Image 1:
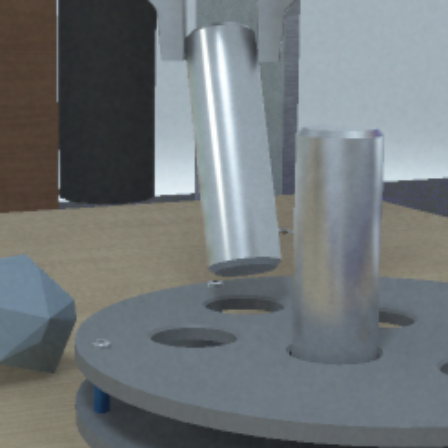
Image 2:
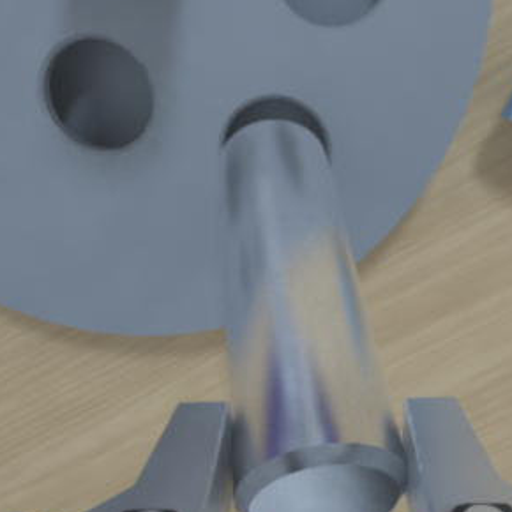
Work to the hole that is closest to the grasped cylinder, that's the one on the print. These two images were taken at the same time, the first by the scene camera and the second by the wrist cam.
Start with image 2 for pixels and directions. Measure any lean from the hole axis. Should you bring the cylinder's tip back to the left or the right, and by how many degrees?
The right, 7.9°
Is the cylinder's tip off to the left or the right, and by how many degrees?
The left, 7.9°
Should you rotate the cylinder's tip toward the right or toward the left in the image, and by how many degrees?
Toward the right, 7.9°
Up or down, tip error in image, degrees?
Up 21.2°
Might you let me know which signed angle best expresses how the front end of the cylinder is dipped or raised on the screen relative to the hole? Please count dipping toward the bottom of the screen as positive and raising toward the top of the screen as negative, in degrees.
-21.2°
